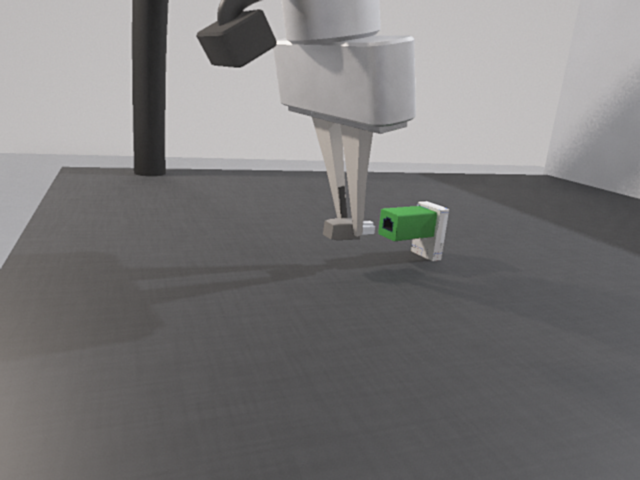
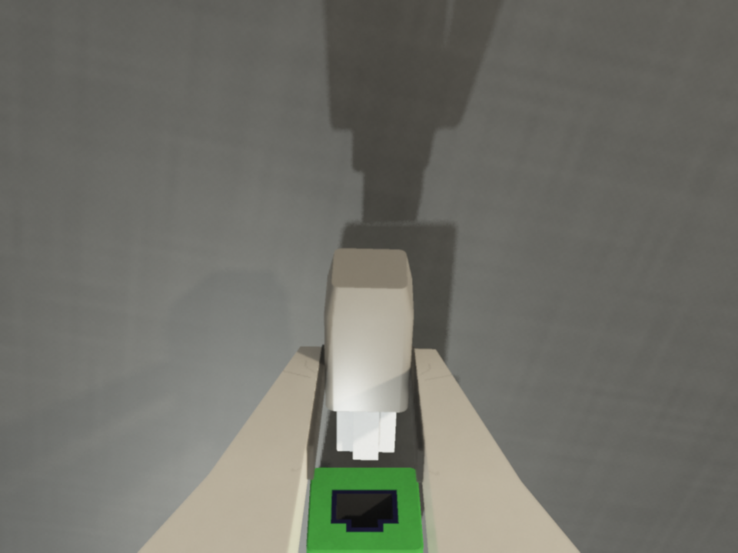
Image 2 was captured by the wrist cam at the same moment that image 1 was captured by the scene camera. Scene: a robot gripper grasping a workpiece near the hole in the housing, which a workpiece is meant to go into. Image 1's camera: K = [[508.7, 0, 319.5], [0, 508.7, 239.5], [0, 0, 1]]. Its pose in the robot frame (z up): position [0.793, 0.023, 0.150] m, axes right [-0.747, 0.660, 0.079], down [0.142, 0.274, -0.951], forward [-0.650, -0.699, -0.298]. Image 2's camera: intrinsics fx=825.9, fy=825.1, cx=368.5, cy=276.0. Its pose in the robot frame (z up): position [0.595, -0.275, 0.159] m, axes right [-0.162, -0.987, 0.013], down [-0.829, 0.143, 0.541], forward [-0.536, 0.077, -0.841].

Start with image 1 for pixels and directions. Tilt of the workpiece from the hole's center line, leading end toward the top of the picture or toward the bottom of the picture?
down
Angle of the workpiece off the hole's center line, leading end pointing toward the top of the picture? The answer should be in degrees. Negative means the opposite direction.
-2.7
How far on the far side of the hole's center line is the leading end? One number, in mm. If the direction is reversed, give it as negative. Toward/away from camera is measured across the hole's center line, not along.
0
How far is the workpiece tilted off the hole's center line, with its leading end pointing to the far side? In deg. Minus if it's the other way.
0.9
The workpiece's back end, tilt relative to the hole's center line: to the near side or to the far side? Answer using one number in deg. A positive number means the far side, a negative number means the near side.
-0.9
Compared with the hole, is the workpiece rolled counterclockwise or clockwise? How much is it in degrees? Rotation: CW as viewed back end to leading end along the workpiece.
1.5° clockwise
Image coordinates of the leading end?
(370, 228)
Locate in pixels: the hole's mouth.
(387, 225)
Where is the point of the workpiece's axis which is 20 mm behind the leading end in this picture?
(351, 228)
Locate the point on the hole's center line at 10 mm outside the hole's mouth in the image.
(378, 225)
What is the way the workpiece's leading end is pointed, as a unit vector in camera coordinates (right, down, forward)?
[0.85, -0.04, 0.53]
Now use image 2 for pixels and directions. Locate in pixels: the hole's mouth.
(364, 506)
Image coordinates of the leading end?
(365, 440)
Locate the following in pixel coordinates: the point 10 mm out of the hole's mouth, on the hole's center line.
(365, 474)
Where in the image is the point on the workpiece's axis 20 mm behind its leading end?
(367, 368)
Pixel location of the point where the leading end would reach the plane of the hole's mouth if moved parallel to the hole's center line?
(364, 501)
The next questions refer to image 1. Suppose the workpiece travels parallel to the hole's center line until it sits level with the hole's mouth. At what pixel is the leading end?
(387, 226)
